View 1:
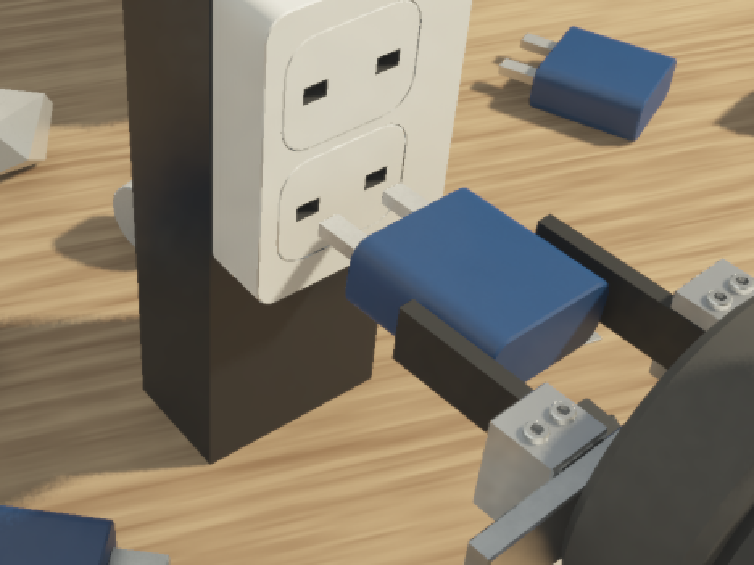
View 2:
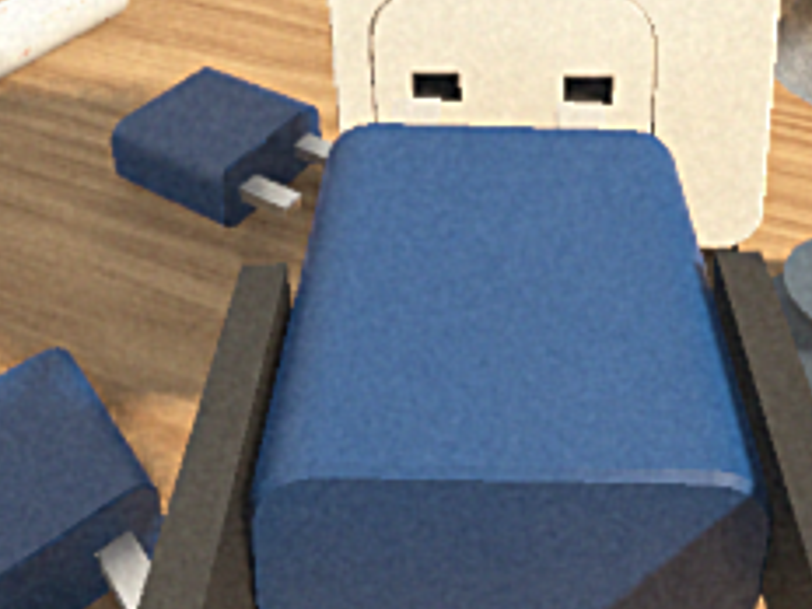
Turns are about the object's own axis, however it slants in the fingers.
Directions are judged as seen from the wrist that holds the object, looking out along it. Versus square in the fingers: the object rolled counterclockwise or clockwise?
clockwise
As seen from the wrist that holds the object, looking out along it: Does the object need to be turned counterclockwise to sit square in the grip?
yes
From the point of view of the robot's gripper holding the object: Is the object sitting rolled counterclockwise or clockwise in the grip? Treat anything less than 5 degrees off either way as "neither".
neither
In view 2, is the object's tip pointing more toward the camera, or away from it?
away
